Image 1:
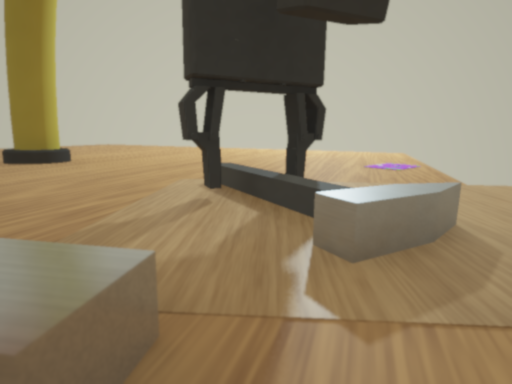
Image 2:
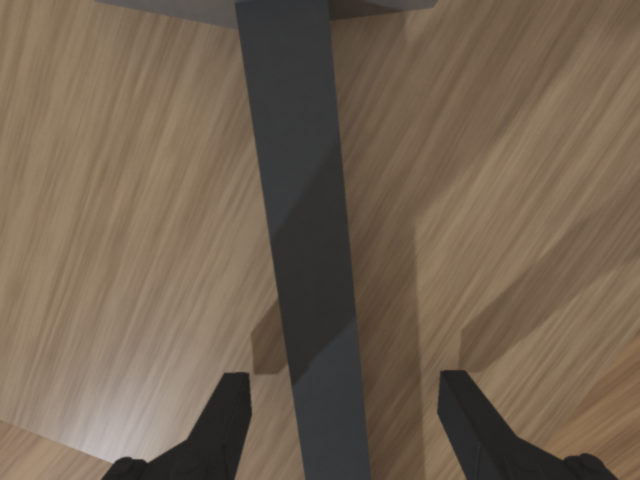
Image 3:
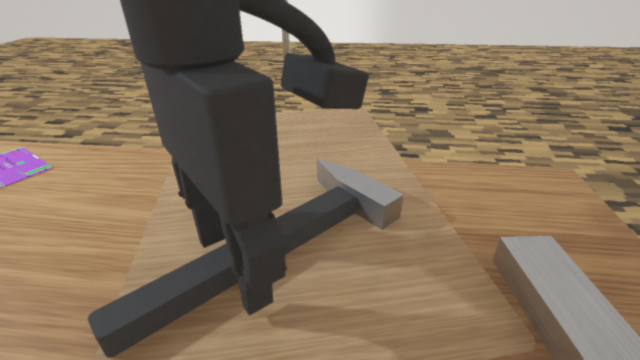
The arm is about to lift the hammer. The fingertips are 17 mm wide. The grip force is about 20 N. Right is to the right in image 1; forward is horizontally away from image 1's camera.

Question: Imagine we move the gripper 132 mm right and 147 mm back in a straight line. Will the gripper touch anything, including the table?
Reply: Yes.
